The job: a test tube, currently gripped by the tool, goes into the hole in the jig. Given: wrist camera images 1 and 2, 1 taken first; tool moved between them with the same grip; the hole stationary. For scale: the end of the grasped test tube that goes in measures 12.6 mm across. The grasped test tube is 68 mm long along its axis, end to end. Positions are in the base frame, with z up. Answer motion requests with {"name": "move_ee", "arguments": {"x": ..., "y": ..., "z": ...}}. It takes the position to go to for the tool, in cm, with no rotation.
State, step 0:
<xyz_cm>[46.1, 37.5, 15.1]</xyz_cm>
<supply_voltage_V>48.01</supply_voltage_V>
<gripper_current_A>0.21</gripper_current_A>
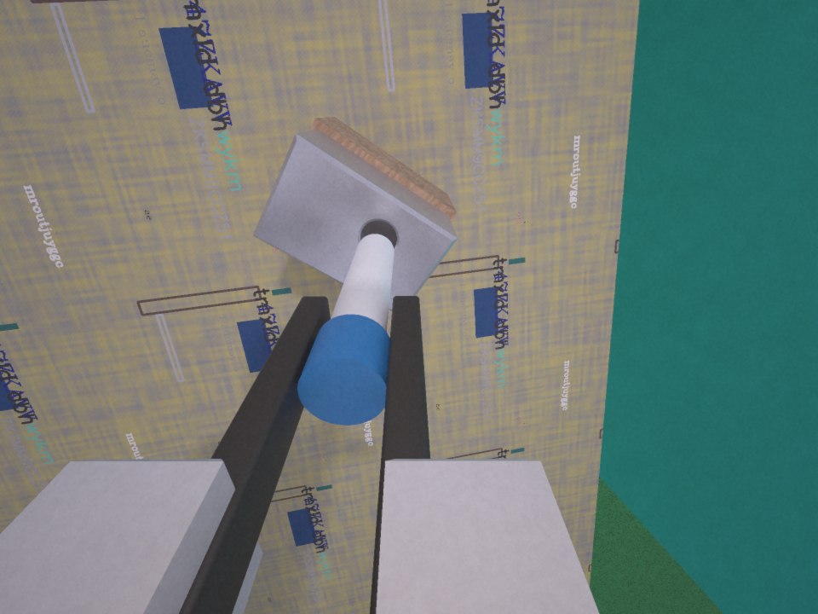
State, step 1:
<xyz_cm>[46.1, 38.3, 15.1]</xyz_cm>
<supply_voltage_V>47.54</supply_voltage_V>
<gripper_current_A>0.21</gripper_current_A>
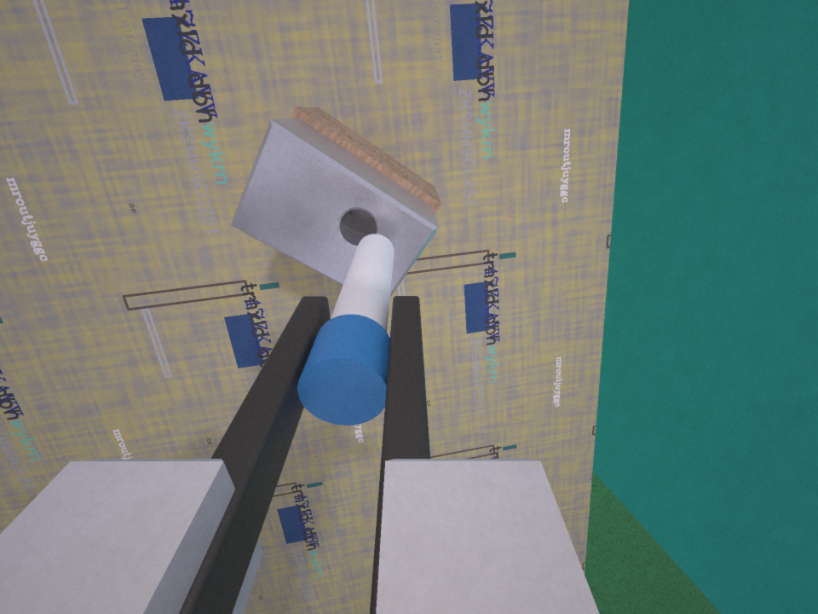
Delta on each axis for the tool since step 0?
[0.0, 0.8, 0.0]

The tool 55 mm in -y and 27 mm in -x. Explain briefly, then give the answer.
Now at [46.1, 38.3, 15.1]
Move by [-2.7, -5.5, 0.0]
x: 46.1 - 2.7 = 43.4
y: 38.3 - 5.5 = 32.8
z: 15.1 + 0.0 = 15.1
Answer: {"name": "move_ee", "arguments": {"x": 43.4, "y": 32.8, "z": 15.1}}
